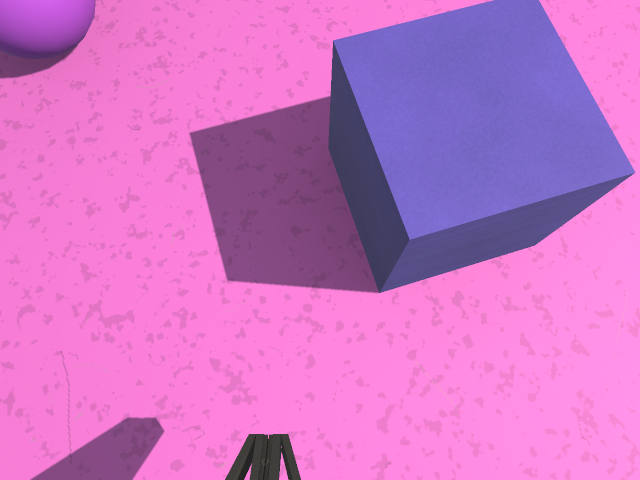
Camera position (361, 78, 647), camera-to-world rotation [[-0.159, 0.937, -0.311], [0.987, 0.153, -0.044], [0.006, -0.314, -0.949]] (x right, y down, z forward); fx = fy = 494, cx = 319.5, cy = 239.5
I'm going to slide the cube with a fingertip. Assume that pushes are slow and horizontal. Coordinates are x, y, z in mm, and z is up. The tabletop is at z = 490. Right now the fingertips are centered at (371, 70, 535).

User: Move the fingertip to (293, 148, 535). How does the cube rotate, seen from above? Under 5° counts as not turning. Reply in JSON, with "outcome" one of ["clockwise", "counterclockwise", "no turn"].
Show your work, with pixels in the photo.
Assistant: The push goes from (269, 442) to (634, 167).
In the photo, it goes mostly right.
The center of mass is at (448, 157). Projected to the push's height, it's at (464, 126).
The push's line passes below the center of mass.
Pushing right, below the center of mass, turns it counterclockwise.
Answer: {"outcome": "counterclockwise"}
